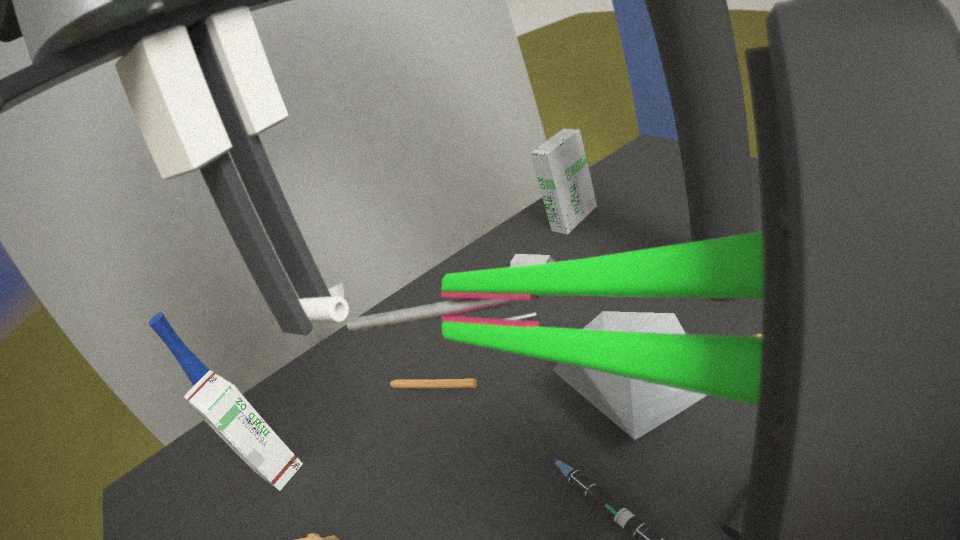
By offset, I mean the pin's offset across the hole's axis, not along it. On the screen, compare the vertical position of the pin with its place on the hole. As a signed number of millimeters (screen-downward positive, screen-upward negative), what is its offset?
+5 mm

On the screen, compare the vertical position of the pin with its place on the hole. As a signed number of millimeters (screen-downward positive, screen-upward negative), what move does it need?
-5 mm

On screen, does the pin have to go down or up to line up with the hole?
Up

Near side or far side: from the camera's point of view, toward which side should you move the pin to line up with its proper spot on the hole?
Far side

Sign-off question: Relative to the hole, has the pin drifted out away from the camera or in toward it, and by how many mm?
In toward the camera, 2 mm

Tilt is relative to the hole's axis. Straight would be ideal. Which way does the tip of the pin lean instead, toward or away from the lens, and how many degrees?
Toward the lens, 11°

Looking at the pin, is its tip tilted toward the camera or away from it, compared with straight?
toward

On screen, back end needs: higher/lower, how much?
Lower, 7°

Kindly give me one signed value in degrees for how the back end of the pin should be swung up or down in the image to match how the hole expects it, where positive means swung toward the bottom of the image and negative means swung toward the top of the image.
+7°

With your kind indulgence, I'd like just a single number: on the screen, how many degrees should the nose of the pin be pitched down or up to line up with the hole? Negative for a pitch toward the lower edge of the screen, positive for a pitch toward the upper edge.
+7°
